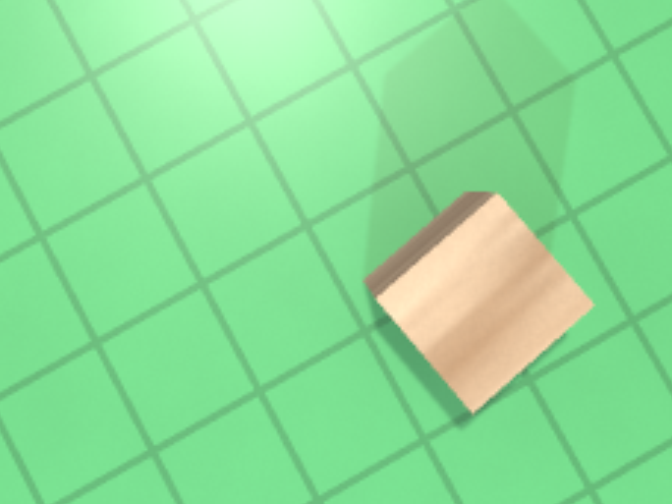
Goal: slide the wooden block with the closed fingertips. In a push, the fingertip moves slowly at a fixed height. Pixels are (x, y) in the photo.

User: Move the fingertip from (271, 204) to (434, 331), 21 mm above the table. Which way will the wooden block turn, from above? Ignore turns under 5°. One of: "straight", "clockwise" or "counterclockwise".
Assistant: counterclockwise
